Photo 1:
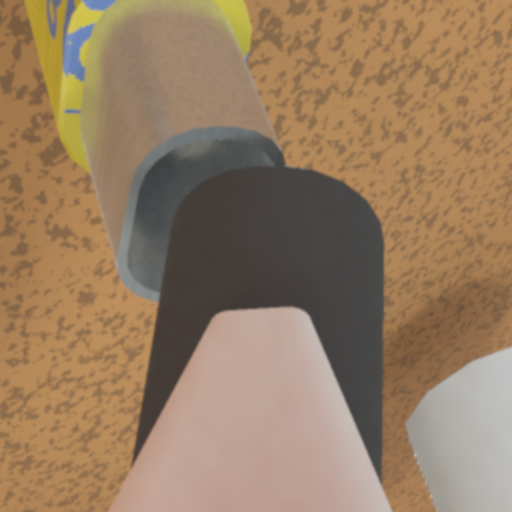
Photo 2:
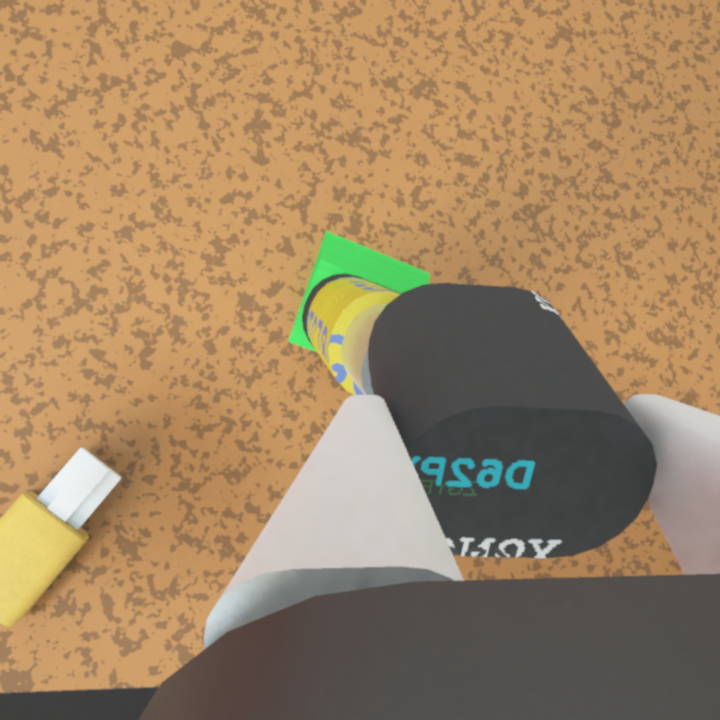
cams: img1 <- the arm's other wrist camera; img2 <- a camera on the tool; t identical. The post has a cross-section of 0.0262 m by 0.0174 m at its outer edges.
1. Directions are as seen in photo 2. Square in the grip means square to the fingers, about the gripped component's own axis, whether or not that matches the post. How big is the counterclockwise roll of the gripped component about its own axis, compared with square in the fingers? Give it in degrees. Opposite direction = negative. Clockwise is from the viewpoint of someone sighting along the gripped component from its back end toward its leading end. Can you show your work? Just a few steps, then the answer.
Across its leading end, its midline runs from (368, 343) to (560, 354)
Square in the fingers, that would run from (367, 347) to (561, 350)
So it's rolled about 3° clockwise
Final answer: -3
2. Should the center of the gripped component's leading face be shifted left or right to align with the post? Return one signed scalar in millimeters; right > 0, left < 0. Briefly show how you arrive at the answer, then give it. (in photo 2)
Leading end at (465, 348), post at (436, 379)
Gap along the axis ≈ 8.6 mm
Pushed straight on, it lands at (450, 340)
Its miss has a component of 13.0 px right
Scale that way ≈ 5.71 px/mm
Offset = 13.0 / 5.71 = 2.3 mm
Final answer: -2.3
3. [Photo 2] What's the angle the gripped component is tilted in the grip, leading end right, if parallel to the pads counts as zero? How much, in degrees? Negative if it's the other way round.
1
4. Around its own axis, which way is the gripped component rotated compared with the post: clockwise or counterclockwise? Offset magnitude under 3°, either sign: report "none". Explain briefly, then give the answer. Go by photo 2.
Across its leading end, its midline runs from (368, 343) to (560, 354)
Matched to the post, that would run from (377, 315) to (548, 380)
So it's rolled about 18° counterclockwise
Final answer: counterclockwise
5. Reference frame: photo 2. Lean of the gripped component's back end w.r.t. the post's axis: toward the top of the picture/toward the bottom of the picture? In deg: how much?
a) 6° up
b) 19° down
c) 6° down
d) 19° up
b
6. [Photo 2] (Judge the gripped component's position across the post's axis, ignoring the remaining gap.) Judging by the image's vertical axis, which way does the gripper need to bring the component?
Down
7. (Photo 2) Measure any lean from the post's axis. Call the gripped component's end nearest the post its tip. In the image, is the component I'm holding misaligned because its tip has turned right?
Yes
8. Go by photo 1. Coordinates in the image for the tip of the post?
(200, 223)
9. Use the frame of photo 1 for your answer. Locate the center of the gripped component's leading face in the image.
(280, 276)
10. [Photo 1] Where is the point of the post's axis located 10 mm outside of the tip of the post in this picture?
(223, 290)
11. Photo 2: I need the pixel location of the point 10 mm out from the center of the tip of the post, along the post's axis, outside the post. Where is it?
(453, 392)
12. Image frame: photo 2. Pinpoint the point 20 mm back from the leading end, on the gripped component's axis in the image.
(496, 420)
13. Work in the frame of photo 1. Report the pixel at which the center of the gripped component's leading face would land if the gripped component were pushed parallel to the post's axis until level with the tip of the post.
(259, 220)
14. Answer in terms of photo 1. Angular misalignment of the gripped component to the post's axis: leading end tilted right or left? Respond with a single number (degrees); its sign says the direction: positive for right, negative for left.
19
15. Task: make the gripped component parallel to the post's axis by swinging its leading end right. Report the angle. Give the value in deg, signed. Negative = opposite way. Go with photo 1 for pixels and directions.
-19
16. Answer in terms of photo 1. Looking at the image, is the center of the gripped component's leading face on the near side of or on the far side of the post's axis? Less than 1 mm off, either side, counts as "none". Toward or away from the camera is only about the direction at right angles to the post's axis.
far side
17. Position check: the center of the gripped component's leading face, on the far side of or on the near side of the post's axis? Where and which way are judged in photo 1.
far side
